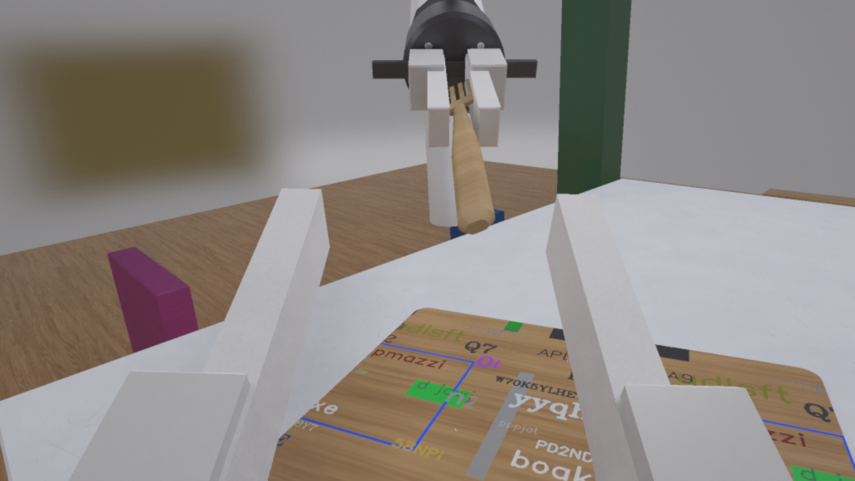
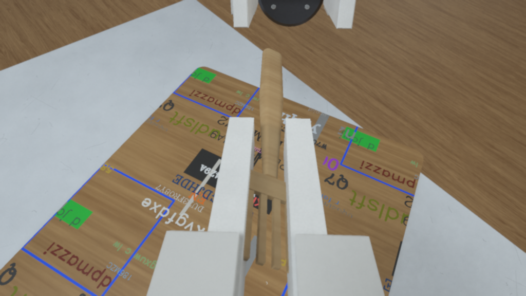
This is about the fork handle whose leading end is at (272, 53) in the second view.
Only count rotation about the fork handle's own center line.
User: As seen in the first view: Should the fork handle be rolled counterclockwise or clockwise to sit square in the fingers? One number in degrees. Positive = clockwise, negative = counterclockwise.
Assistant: 25

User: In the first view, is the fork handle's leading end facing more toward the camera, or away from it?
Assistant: toward
